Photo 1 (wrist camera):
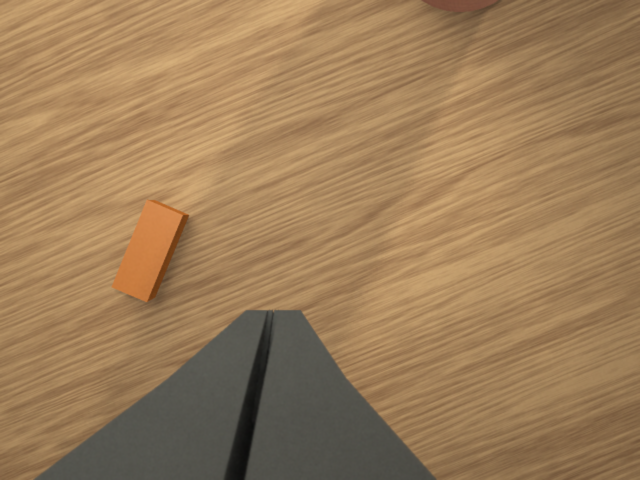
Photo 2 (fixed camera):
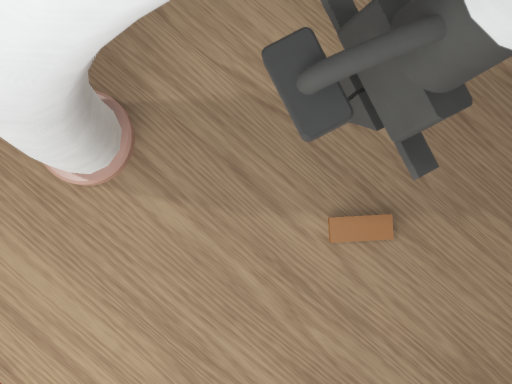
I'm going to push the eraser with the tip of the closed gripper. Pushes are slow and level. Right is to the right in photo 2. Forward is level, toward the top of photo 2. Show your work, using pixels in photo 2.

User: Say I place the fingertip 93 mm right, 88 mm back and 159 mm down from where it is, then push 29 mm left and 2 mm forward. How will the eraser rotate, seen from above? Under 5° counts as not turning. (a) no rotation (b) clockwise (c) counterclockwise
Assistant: Center of mass: [360, 228]
Path: [413, 232] to [383, 230]
The line of the push goes through the center of mass.
That leaves almost no lever to turn it.
Answer: a
